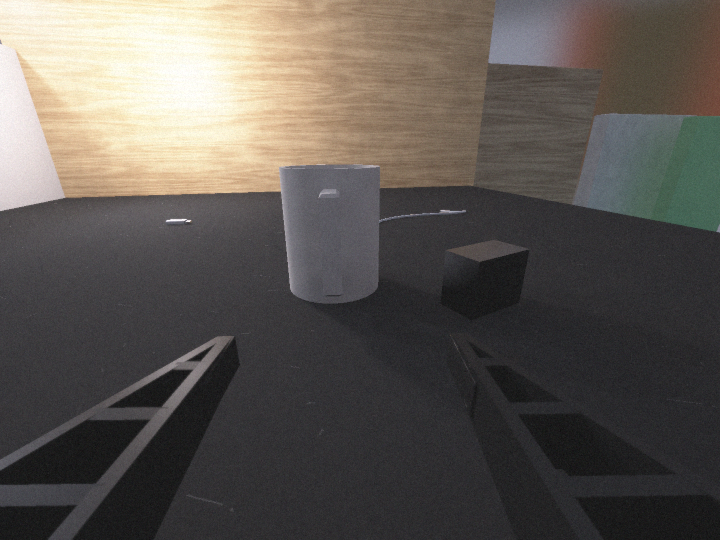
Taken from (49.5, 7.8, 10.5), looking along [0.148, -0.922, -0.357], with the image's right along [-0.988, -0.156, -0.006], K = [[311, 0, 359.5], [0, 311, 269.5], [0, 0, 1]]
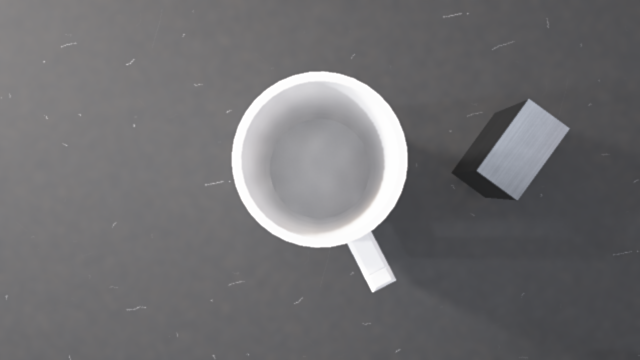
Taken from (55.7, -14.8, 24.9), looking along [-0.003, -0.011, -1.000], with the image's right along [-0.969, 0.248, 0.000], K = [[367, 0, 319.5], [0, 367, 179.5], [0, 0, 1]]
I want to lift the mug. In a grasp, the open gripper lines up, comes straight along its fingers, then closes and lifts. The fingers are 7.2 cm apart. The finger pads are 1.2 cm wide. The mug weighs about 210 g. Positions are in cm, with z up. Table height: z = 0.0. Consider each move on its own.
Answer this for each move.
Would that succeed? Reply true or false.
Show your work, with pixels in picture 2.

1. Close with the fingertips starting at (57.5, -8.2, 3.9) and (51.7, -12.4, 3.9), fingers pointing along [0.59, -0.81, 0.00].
Open fingertips: (318, 304) and (398, 206)
Their height above the table: 3.9 cm
Way in: clear.
The fingers overlap it by 1.2 cm from their tips.
Width at the pads: 1.4 cm
Once gripped, the pads press on it head-on.
Weight: about 210 g
Center of mass: (324, 175)
The pads can hold that.
Answer: true

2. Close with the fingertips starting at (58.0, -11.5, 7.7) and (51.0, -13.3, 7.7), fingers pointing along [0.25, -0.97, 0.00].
Open fingertips: (290, 264) and (424, 190)
Their height above the table: 7.7 cm
Way in: clear.
The fingers overlap it by 2.9 cm from their tips.
Width at the pads: 1.1 cm
Once gripped, the pads press on it head-on.
Weight: about 210 g
Center of mass: (324, 175)
The pads can hold that.
Answer: true

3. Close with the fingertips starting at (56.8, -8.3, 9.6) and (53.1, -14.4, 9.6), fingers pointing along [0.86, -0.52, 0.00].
Open fingertips: (333, 343) and (383, 176)
Their height above the table: 9.6 cm
Way in: a finger hits the mug at (402, 182).
Answer: false

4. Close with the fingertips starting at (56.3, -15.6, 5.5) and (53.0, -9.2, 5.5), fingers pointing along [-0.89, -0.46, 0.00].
Open fingertips: (304, 172) and (395, 273)
Their height above the table: 5.5 cm
Way in: a finger hits the mug at (266, 205).
Answer: false

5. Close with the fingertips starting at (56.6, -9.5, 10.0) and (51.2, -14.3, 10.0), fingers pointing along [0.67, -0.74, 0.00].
Open fingertips: (332, 315) and (430, 167)
Their height above the table: 10.0 cm
Way in: clear.
Between the pads: nothing. They close 0.3 cm short of it.
Answer: false

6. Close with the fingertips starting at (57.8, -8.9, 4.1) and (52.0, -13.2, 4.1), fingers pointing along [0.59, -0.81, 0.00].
Open fingertips: (310, 294) and (390, 195)
Their height above the table: 4.1 cm
Way in: clear.
The fingers overlap it by 2.0 cm from their tips.
Width at the pads: 1.4 cm
Once gripped, the pads press on it head-on.
Weight: about 210 g
Center of mass: (324, 175)
The pads can hold that.
Answer: true

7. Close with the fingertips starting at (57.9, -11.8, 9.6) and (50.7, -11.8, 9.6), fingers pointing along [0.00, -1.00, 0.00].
Open fingertips: (287, 266) and (454, 223)
Their height above the table: 9.6 cm
Way in: clear.
Between the pads: nothing. They close 0.3 cm short of it.
Answer: false
